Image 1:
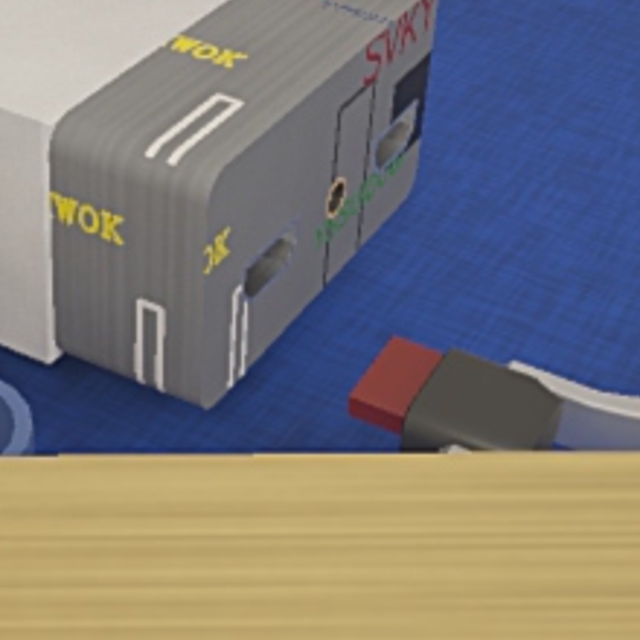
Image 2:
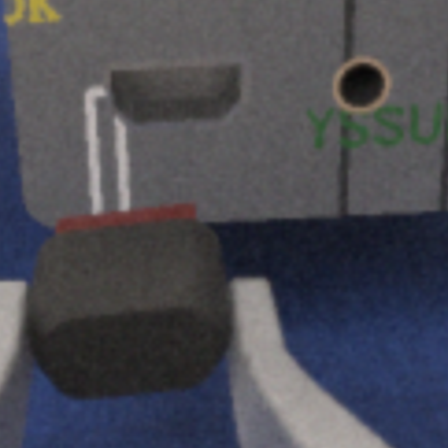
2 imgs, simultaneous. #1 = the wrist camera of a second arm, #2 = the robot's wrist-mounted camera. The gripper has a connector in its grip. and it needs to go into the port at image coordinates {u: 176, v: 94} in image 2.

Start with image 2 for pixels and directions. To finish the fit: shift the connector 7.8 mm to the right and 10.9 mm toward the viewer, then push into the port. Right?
Not yet. Roll the connector 4.2° clockwise, as seen from its back end. Then make that move, and guide it straight in.
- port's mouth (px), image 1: [270, 263]
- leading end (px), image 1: [369, 379]
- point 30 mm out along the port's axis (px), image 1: [419, 317]
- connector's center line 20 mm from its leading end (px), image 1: [473, 419]
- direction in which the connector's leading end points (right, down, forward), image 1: [-0.89, -0.31, 0.35]
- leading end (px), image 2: [129, 235]
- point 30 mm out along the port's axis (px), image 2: [186, 166]
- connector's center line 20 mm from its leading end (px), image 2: [129, 302]
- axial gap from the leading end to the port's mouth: 25.0 mm
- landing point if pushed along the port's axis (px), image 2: [128, 169]
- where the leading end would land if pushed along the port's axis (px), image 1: [246, 333]

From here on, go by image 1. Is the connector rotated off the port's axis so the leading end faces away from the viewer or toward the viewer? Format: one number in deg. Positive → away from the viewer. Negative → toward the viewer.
0.0
